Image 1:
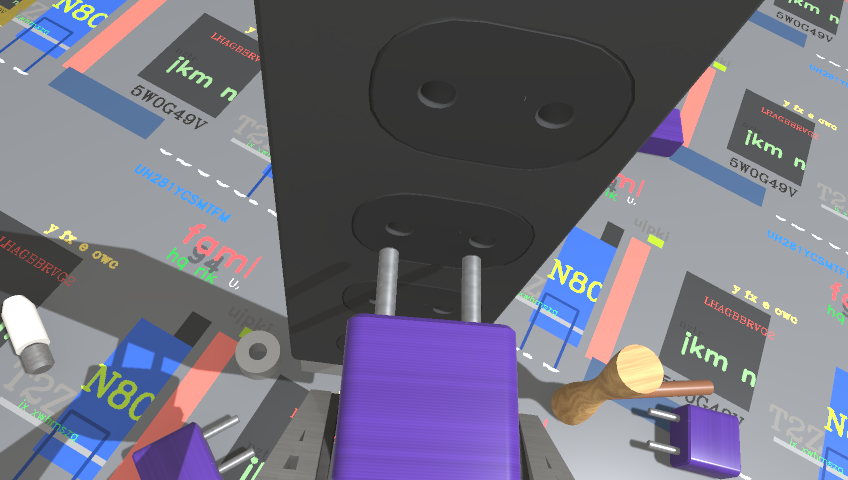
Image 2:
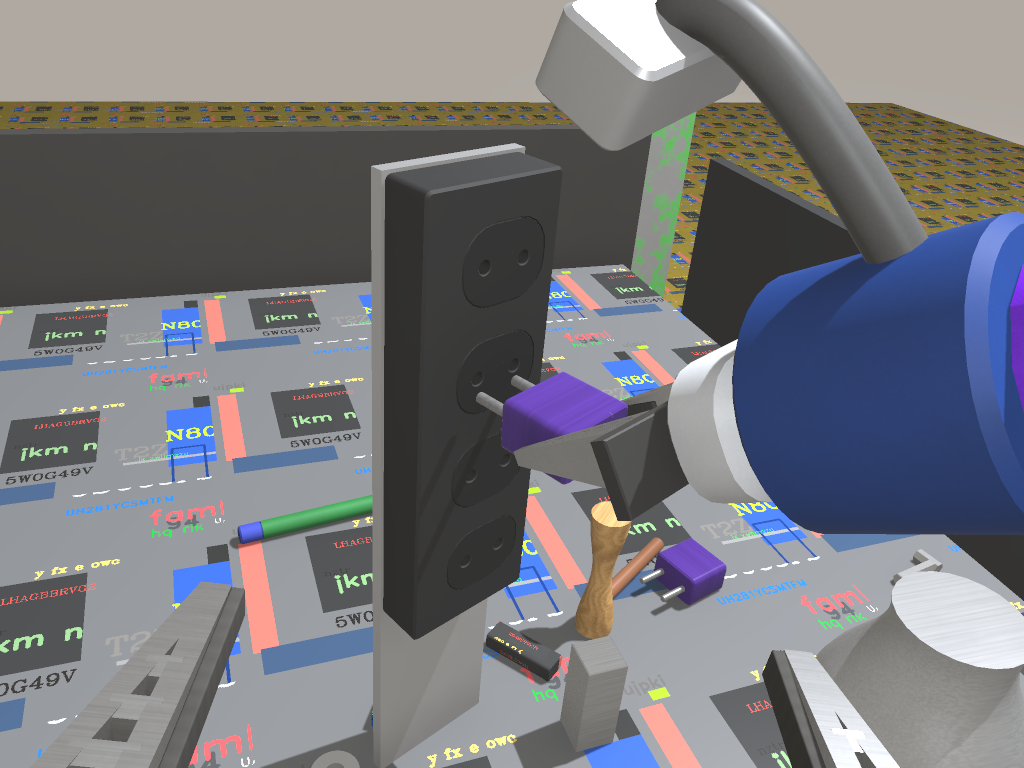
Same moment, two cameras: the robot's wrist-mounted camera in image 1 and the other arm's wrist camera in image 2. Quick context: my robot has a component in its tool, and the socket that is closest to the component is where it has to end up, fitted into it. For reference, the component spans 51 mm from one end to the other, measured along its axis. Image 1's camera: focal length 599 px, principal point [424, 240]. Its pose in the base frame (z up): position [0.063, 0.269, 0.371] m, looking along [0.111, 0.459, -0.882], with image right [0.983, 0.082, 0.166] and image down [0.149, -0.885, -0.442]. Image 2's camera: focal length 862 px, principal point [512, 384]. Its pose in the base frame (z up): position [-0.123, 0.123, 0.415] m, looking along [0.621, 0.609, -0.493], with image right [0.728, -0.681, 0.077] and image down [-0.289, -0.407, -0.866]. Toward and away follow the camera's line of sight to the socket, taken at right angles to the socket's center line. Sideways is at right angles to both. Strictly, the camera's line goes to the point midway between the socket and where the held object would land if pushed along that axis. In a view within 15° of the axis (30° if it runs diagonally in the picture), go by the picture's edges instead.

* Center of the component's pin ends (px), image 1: [430, 254]
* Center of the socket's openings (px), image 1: [441, 235]
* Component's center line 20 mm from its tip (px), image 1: [427, 338]
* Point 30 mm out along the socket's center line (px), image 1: [431, 367]
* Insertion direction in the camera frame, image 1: [0.08, -0.88, 0.46]
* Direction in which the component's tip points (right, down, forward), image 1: [0.04, -0.89, 0.45]
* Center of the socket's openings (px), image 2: [496, 372]
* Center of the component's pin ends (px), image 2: [496, 388]
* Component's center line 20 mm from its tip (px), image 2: [534, 409]
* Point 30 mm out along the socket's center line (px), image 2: [551, 404]
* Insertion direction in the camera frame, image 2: [-0.68, -0.41, 0.61]
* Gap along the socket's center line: 2.2 mm
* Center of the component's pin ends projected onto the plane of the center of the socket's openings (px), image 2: [492, 385]
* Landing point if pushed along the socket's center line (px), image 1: [431, 245]

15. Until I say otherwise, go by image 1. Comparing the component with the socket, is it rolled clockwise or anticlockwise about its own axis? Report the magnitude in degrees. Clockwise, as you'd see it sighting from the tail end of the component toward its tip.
2° anticlockwise

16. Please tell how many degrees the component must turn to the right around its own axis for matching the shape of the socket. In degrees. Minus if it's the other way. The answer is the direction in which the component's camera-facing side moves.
2

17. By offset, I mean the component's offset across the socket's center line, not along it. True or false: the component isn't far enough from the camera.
False

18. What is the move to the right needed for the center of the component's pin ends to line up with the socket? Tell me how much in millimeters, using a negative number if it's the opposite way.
2.2

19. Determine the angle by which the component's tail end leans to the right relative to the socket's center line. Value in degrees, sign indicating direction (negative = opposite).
3

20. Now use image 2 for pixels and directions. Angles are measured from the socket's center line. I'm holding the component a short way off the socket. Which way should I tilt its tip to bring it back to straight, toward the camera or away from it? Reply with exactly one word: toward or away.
away

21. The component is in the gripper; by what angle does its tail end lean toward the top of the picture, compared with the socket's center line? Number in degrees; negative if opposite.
2

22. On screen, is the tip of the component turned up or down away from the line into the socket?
down
